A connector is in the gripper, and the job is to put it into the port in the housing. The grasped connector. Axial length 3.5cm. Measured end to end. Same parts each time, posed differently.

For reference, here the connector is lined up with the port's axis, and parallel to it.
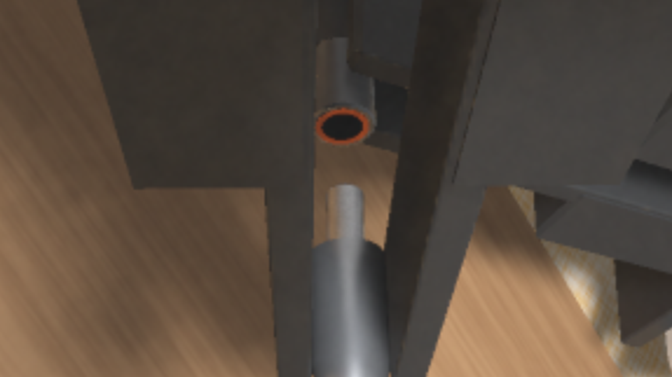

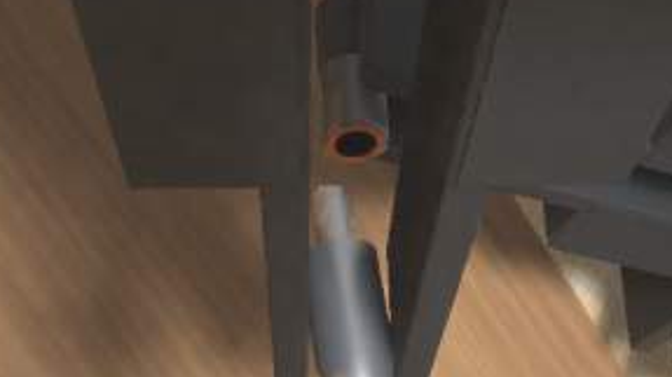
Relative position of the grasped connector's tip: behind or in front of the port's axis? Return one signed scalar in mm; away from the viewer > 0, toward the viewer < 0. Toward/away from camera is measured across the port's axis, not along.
0

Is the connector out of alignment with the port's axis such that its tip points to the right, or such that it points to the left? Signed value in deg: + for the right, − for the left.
-4.8

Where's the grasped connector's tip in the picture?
(328, 192)

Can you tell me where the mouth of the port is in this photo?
(355, 143)

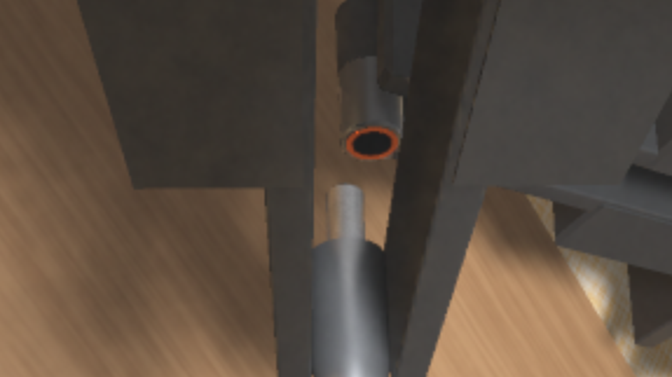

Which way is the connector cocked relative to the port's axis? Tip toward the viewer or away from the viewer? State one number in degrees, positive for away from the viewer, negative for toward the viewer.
+0.9

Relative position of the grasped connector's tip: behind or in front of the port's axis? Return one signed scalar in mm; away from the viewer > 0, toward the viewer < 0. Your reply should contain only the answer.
-5

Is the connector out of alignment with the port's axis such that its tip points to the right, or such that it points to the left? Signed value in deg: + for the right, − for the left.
+0.2

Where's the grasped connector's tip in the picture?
(344, 190)

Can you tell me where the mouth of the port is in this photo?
(372, 143)
